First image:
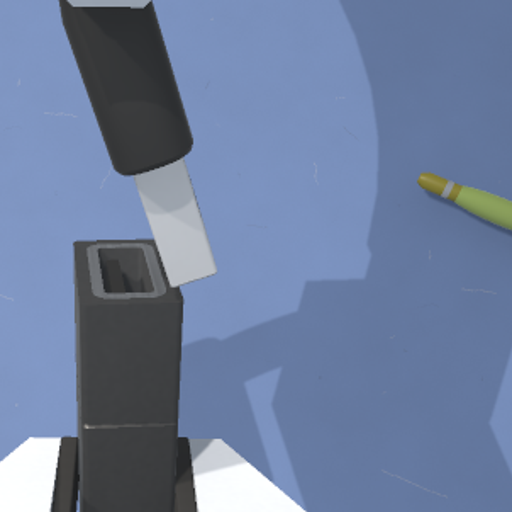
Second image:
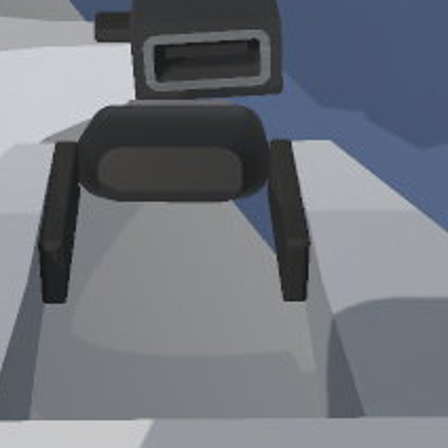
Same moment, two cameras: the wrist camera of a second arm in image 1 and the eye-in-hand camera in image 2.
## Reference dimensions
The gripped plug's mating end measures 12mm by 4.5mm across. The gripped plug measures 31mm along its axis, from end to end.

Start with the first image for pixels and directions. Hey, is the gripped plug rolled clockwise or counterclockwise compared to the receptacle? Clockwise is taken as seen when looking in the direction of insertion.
clockwise

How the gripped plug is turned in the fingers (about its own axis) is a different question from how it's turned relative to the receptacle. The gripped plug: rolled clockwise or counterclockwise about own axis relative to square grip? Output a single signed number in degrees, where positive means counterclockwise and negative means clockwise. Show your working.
Across its tip, its midline runs from (167, 263) to (211, 249)
Square in the fingers, that would run from (167, 263) to (211, 249)
So it's rolled about 0°
=> 0

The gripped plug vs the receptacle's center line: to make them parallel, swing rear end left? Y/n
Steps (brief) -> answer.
Tip at (189, 256)
20 mm back along its center line: (122, 50)
If it were straight, that would be at (199, 35)
The difference has a component of 76.4 px left
At about 11.65 px/mm, that's 76.4 / 11.65 = 6.6 mm
Its rear end leans asin(6.6 / 20) = 19° that way, so its tip points right
=> no

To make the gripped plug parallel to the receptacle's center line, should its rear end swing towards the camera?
no

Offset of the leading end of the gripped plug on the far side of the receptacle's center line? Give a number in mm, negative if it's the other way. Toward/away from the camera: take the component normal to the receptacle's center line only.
-2.9

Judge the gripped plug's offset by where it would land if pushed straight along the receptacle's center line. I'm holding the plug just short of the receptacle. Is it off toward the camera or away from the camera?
It's off toward the camera.
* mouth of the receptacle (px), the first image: (124, 269)
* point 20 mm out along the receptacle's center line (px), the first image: (126, 60)
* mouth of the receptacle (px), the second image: (207, 60)
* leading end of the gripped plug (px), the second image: (179, 118)
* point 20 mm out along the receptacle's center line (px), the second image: (213, 147)
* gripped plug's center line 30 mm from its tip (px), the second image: (170, 173)
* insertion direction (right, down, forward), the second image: [-0.01, -0.46, 0.89]
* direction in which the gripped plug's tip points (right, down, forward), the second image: [0.03, -0.14, 0.99]
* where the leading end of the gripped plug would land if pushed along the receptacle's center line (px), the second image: (179, 108)
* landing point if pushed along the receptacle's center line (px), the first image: (188, 281)

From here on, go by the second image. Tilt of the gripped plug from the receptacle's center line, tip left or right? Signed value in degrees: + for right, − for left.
1
